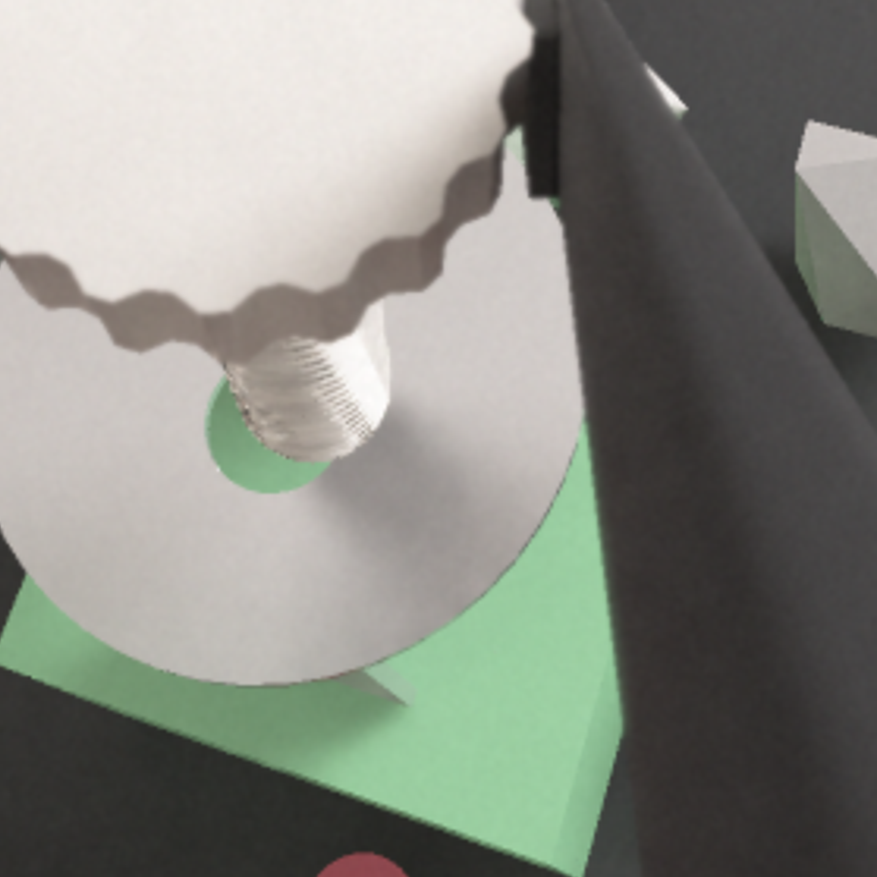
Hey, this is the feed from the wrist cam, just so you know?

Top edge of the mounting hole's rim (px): (277, 349)

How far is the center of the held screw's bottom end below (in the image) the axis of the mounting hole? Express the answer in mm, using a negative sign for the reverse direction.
1

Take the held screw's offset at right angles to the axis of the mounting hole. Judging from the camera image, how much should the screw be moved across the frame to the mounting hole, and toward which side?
9 mm toward the left

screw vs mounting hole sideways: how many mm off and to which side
9 mm, right

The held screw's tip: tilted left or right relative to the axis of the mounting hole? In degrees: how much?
Left, 7°

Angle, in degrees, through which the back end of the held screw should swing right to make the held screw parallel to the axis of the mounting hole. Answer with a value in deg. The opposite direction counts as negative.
-7
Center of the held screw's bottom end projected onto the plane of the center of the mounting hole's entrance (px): (342, 426)
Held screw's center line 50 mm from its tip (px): (283, 267)

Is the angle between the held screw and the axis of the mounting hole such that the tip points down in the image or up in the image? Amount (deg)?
Up, 1°
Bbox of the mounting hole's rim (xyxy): [204, 349, 346, 493]
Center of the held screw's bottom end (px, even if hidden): (315, 389)
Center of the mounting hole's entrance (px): (275, 419)
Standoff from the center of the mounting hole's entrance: 19 mm
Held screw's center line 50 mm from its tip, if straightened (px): (223, 264)
